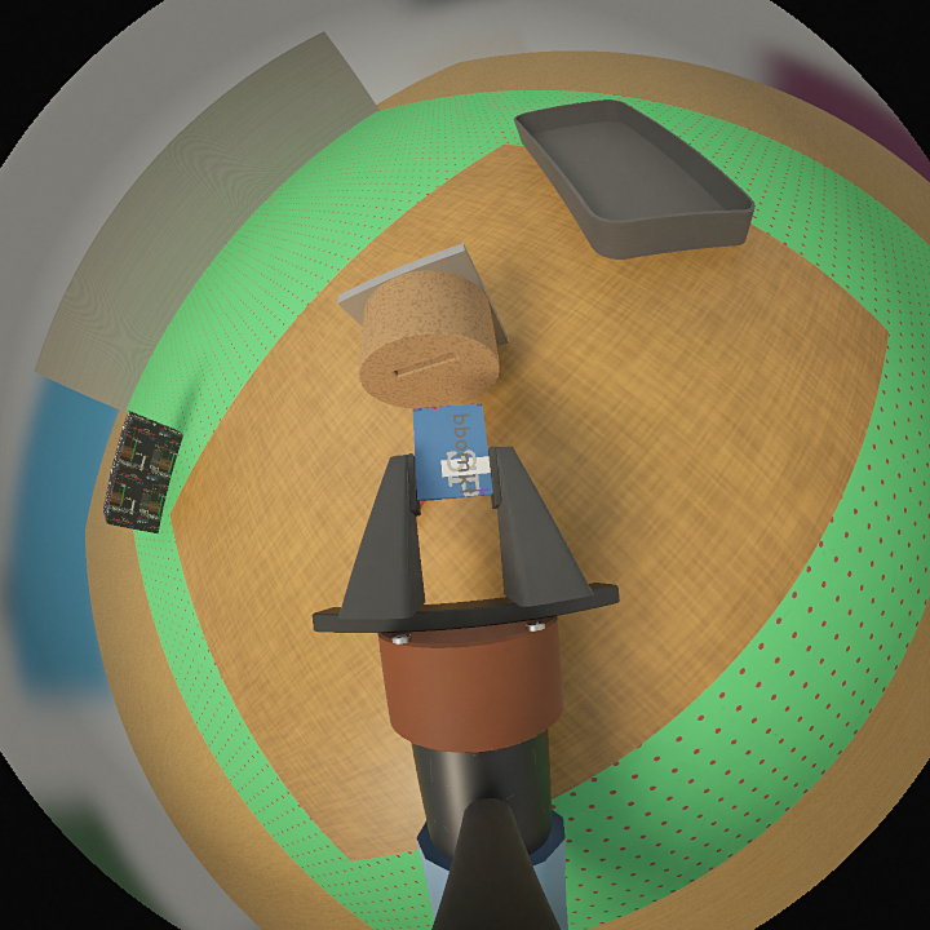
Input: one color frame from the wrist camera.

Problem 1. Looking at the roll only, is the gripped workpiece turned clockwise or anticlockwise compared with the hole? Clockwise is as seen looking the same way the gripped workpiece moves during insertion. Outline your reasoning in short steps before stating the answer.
Across its leading end, its midline runs from (413, 410) to (481, 404)
Matched to the hole, that would run from (416, 414) to (480, 398)
So it's rolled about 21° clockwise
=> clockwise
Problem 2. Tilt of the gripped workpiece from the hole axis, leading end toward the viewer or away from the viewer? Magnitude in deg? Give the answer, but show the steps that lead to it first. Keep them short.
Leading end at (447, 406)
30 mm back along its center line: (454, 491)
If it were straight, that would be at (454, 491)
The difference has a component of 0.3 px away from the viewer
At about 0.69 px/mm, that's 0.3 / 0.69 = 0.4 mm
Its rear end leans asin(0.4 / 30) = 1° that way, so its leading end points toward the viewer
=> toward, 1 degree
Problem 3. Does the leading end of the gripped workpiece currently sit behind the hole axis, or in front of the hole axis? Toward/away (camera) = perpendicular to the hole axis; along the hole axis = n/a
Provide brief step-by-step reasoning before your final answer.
Leading end at (447, 406), hole at (424, 365)
Gap along the axis ≈ 20.6 mm
Pushed straight in, it lands at (443, 358)
Its miss has a component of 5.5 px toward the viewer
Scale that way ≈ 1.47 px/mm
Offset = 5.5 / 1.47 = 3.7 mm
=> in front
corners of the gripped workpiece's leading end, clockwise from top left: (412, 408), (481, 402), (481, 405), (413, 411)
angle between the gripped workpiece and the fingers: 0 degrees
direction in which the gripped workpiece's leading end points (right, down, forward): [-0.10, -0.95, 0.29]
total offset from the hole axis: 8.4 mm
